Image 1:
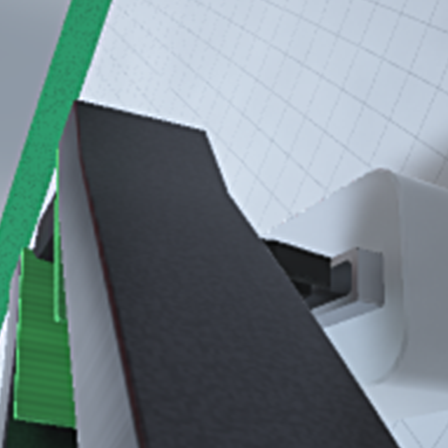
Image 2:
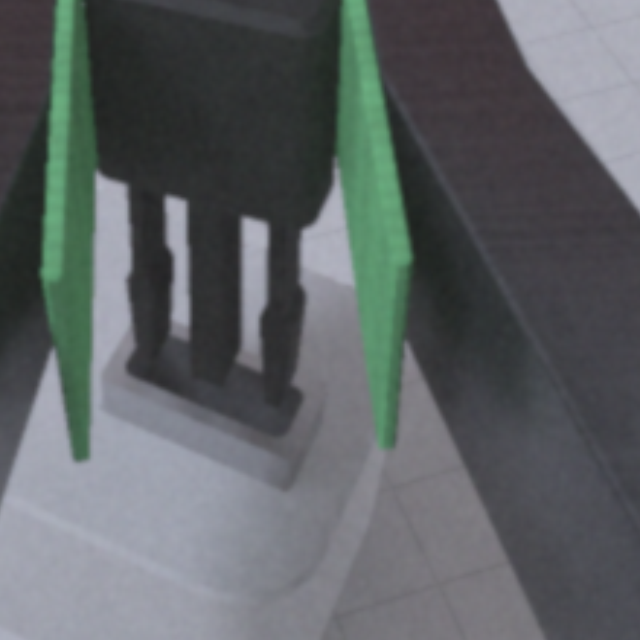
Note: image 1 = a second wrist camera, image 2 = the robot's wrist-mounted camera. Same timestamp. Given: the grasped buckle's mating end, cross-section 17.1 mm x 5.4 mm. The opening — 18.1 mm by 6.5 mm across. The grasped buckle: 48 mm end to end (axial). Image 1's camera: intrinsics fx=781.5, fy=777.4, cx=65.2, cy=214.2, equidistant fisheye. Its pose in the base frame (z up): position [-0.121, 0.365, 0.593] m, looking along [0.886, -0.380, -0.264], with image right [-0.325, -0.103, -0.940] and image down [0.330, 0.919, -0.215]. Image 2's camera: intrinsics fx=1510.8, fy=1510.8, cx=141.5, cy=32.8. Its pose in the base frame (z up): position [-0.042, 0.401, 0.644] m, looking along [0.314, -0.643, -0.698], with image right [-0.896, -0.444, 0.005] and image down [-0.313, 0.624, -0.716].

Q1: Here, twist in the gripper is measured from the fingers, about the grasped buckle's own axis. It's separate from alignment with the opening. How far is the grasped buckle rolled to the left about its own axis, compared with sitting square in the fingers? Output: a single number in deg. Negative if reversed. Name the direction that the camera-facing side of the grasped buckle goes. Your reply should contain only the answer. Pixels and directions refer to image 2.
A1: 24

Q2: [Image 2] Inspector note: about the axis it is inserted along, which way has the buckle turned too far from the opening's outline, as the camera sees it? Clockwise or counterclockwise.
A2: counterclockwise

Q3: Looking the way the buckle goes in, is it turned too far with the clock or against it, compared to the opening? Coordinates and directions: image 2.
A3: Against it

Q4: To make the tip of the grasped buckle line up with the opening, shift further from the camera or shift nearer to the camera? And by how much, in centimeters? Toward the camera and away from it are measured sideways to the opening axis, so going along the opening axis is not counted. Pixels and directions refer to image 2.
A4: 0.0 cm

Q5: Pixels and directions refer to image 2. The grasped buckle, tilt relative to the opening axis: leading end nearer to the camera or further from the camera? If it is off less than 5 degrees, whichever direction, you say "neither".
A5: nearer

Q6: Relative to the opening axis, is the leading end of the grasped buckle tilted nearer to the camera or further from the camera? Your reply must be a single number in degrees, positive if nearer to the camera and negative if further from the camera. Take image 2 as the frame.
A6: 6
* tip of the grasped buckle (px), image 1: [308, 285]
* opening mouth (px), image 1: [320, 289]
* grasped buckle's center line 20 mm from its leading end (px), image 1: [207, 258]
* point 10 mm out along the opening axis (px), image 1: [275, 279]
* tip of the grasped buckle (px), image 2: [216, 365]
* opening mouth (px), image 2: [213, 381]
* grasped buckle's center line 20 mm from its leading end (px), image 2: [214, 223]
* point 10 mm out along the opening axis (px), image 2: [217, 324]
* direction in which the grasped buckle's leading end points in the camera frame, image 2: [0.04, 0.79, 0.61]
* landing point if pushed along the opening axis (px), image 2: [215, 381]
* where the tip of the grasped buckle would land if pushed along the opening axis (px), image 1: [321, 288]

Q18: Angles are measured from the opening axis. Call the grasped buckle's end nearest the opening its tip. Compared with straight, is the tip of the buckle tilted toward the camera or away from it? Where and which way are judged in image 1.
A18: The tip is tilted 7° toward the camera.

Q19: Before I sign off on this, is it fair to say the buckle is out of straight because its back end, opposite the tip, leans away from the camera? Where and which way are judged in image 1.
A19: Yes
